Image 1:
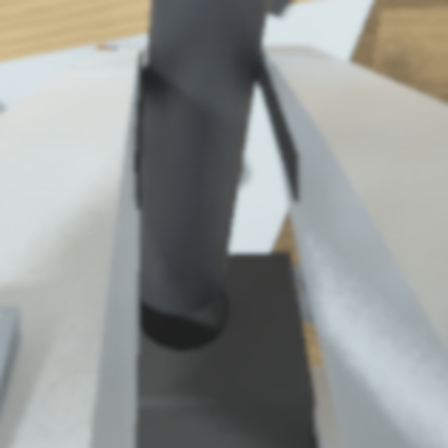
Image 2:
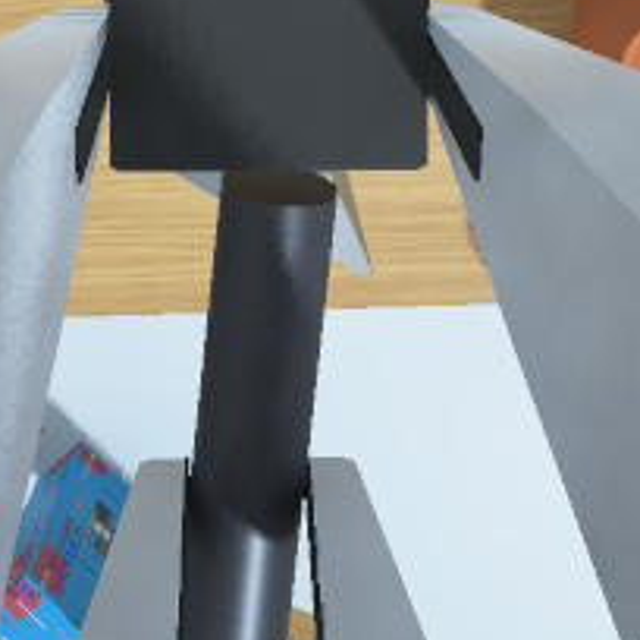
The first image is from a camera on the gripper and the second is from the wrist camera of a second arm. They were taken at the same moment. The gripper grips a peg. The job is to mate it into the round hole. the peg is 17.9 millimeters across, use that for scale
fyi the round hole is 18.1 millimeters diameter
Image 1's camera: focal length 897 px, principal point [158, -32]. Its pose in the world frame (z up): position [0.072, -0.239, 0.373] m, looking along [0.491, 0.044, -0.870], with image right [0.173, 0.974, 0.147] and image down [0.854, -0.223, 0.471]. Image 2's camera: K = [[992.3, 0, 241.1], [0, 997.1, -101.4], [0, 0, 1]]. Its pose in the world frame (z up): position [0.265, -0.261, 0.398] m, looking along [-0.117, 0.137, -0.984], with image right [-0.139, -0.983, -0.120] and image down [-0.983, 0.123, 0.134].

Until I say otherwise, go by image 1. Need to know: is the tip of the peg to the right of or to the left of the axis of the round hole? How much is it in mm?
Left, 1 mm
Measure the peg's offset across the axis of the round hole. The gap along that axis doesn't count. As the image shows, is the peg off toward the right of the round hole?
No
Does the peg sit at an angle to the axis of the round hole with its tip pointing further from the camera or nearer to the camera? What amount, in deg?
Nearer, 2 deg
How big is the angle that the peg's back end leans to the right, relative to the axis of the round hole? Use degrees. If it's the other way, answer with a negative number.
6
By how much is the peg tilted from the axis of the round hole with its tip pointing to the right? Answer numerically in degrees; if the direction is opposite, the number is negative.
-6
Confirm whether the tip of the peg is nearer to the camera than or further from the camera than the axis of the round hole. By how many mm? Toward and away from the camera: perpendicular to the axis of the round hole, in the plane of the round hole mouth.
Further, 2 mm
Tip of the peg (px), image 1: [176, 273]
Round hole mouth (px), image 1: [182, 308]
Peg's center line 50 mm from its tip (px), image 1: [202, 62]
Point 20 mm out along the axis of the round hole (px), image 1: [180, 238]
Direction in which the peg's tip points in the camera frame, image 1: [-0.07, 0.84, 0.53]
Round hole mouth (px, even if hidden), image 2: [274, 134]
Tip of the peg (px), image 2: [279, 184]
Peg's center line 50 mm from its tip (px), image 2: [246, 495]
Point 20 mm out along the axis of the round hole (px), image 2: [274, 265]
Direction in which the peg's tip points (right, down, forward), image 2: [0.10, -0.99, -0.07]
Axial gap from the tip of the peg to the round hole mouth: 8 mm
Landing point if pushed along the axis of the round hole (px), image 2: [279, 131]
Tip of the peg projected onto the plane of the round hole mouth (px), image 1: [177, 300]
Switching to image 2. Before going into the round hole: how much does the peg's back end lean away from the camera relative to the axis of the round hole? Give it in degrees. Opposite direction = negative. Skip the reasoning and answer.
1
